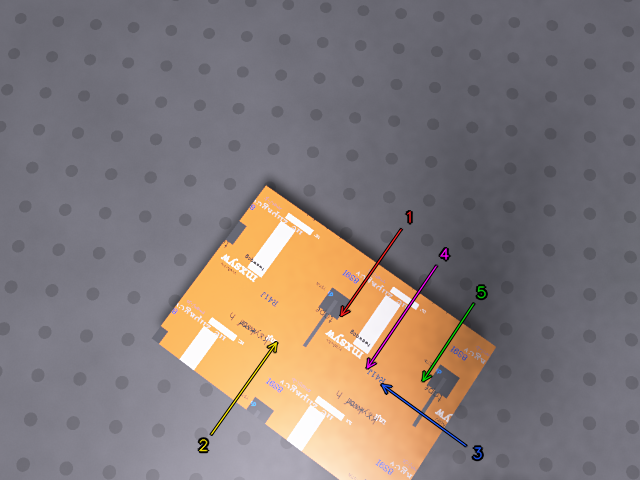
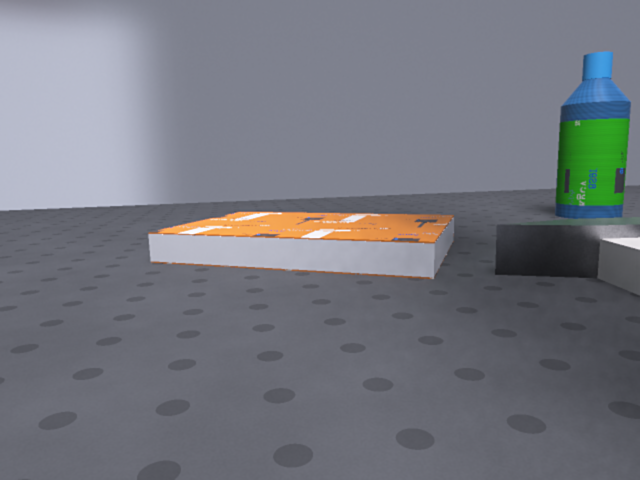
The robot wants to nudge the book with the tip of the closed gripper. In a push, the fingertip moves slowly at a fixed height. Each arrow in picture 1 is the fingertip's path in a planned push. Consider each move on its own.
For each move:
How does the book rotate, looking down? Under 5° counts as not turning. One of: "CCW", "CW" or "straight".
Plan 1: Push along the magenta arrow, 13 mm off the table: CW
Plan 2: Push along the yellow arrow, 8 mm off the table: CW
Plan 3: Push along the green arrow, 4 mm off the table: CW
